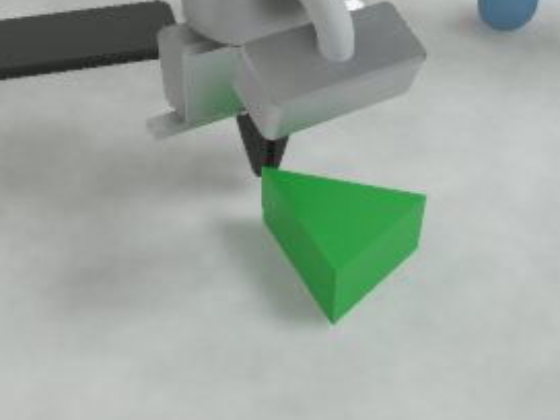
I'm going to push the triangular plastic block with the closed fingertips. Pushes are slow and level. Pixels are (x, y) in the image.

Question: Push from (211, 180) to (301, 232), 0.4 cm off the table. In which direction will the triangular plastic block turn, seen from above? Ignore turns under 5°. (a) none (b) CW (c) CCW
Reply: a

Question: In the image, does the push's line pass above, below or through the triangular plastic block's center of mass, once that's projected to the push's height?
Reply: Through it

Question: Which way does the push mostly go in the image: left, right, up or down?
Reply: right
